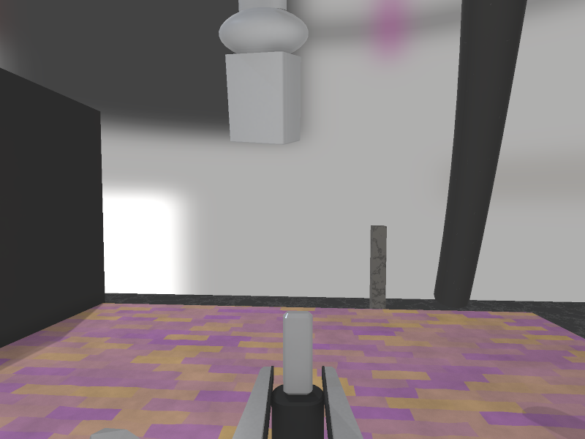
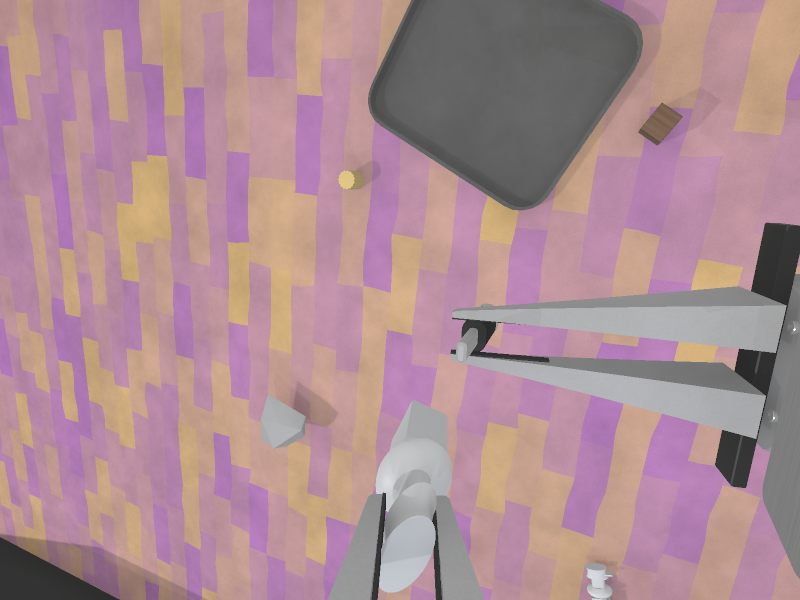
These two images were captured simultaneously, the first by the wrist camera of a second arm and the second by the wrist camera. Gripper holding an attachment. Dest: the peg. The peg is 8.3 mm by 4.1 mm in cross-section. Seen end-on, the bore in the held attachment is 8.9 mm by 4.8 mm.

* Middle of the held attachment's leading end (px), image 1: [266, 141]
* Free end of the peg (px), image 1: [297, 312]
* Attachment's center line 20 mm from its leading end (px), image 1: [263, 59]
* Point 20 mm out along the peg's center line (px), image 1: [297, 240]
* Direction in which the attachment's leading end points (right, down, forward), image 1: [0.00, 0.94, 0.34]
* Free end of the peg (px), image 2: [460, 353]
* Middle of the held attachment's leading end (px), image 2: [419, 428]
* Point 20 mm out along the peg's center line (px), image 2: [447, 371]
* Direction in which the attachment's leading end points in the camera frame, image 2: [0.08, -0.24, 0.97]
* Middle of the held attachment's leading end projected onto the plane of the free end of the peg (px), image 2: [457, 373]
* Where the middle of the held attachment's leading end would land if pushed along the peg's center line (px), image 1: [267, 311]

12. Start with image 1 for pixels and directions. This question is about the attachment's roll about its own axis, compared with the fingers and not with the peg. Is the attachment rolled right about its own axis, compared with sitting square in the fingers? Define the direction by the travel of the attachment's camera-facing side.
No

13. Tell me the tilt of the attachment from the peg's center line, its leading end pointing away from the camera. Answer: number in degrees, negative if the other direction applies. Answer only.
15

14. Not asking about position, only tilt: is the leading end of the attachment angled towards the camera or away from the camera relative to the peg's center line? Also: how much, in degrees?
15° away

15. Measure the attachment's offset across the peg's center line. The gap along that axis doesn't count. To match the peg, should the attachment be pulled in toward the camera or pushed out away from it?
Pulled in

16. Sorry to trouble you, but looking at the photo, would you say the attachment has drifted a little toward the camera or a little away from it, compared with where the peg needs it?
away

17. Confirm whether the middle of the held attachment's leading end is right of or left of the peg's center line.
Left

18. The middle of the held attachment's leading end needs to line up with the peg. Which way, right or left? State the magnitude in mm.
8.5 mm right

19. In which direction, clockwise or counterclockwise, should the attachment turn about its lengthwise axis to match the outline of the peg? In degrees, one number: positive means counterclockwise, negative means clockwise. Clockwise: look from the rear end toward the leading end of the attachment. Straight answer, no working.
23

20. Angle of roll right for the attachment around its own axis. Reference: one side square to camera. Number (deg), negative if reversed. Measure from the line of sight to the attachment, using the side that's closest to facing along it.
-28
